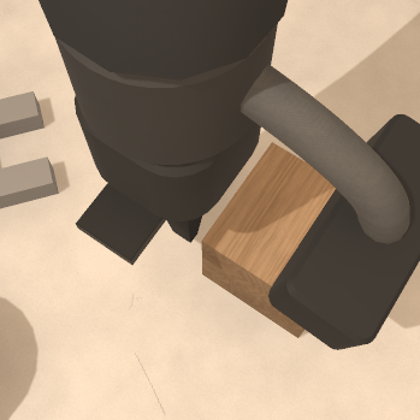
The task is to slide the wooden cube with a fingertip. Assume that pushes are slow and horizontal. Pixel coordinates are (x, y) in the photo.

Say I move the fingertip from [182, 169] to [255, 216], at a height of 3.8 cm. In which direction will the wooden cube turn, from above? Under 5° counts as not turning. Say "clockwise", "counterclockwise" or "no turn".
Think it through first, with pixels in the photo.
In the photo, it goes mostly right.
The center of mass is at [285, 243]. Projected to the push's height, it's at [288, 236].
The push's line passes through the center of mass.
Pushing right, through the center of mass, slides it with almost no turn.
Answer: no turn
